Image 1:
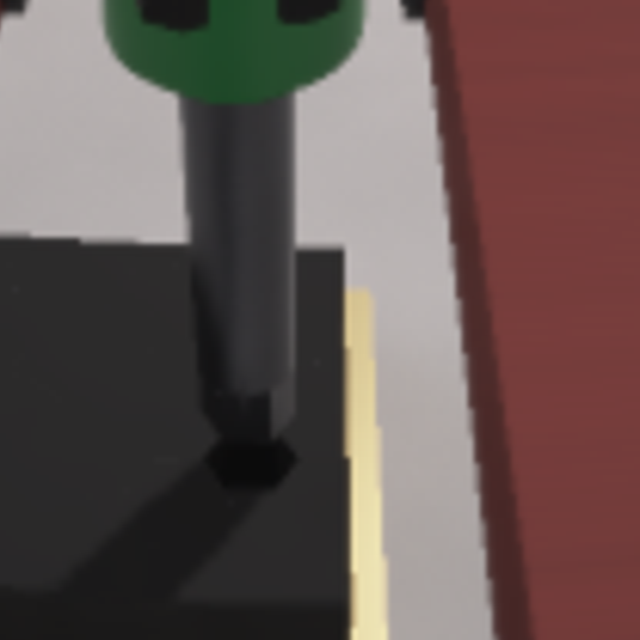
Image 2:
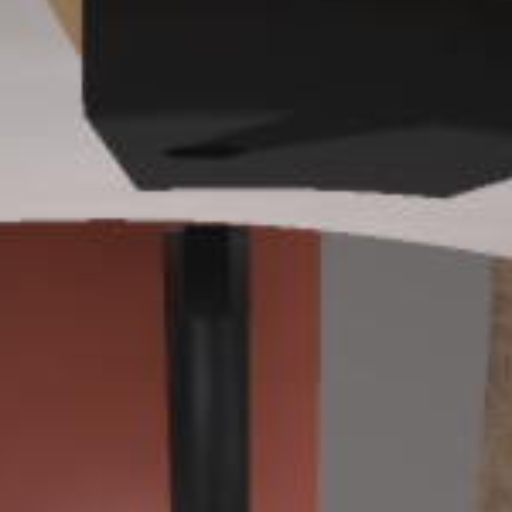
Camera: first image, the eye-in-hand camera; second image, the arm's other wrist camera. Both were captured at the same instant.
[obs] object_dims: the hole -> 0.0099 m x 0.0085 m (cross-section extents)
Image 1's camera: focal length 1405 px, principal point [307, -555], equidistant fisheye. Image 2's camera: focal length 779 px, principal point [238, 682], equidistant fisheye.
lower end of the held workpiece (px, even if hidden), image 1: [248, 415]
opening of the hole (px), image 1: [251, 458]
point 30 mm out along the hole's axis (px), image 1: [243, 285]
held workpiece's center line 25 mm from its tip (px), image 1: [242, 260]
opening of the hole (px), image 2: [204, 152]
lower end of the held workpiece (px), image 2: [206, 227]
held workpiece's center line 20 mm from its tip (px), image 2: [208, 405]
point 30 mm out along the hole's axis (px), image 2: [208, 418]
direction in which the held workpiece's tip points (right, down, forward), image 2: [-0.01, -0.87, -0.49]
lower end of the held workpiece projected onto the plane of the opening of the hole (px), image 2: [205, 152]
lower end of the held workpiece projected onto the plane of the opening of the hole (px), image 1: [250, 459]
